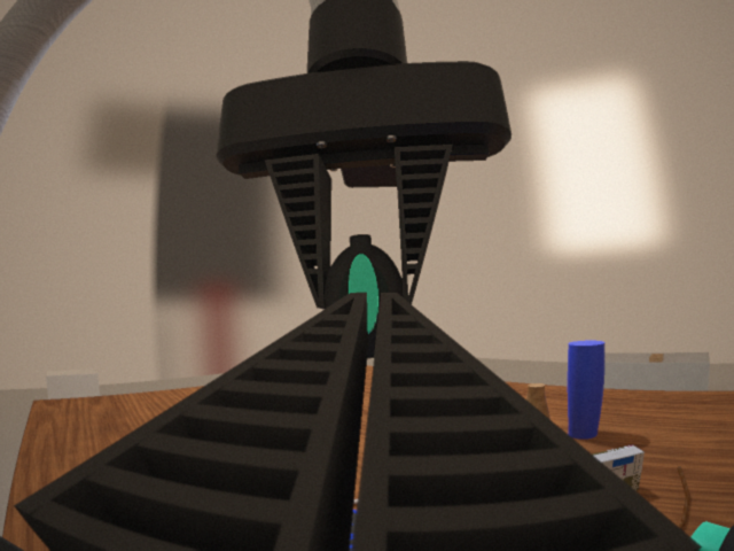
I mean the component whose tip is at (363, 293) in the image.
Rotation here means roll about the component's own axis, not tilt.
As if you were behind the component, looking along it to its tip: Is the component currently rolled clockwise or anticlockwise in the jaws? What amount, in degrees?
clockwise, 2 degrees

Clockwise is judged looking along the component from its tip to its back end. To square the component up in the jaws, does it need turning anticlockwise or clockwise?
clockwise

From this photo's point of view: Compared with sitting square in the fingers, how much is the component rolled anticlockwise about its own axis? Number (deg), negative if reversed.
+2
